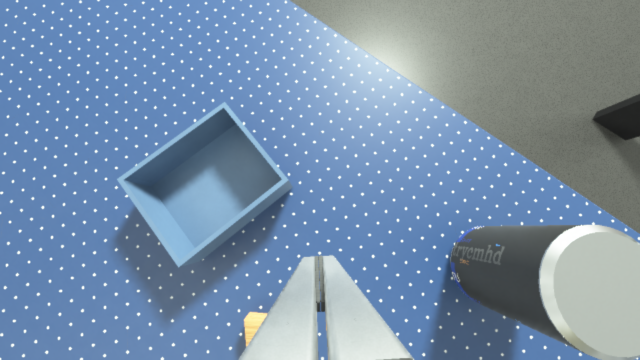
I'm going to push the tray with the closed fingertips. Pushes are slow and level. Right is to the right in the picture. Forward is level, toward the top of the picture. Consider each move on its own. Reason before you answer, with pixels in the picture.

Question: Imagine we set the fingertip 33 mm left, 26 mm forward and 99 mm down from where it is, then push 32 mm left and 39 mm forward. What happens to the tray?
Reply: Center of mass: [214, 184]
Path: [283, 219] to [252, 179]
Looking along the push, its line passes 31 mm right of the center of mass.
Pushing on the right turns it counterclockwise.
Answer: It slides, and turns counterclockwise by about 15° (seen from above).

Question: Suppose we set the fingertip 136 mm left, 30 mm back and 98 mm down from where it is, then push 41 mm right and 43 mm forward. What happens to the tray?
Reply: Center of mass: [214, 184]
Path: [168, 281] to [217, 233]
Looking along the push, its line passes 35 mm right of the center of mass.
Pushing on the right turns it counterclockwise.
Answer: It slides, and turns counterclockwise by about 15° (seen from above).

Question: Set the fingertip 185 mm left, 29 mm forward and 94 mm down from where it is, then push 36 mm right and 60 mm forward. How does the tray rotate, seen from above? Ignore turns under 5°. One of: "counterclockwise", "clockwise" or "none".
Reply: Center of mass: [214, 184]
Path: [119, 215] to [165, 153]
Looking along the push, its line passes 58 mm left of the center of mass.
Pushing on the left turns it clockwise.
Answer: clockwise

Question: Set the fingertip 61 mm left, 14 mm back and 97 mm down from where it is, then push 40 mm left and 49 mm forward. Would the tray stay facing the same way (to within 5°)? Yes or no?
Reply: Center of mass: [214, 184]
Path: [251, 263] to [211, 210]
Looking along the push, its line passes 17 mm left of the center of mass.
Pushing on the left turns it clockwise.
Answer: No

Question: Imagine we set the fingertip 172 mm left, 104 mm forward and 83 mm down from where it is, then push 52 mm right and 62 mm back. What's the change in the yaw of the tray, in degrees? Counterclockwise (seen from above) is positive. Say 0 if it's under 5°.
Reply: Center of mass: [214, 184]
Path: [136, 135] to [184, 201]
Looking along the push, its line passes 27 mm right of the center of mass.
Pushing on the right turns it counterclockwise.
Answer: 40
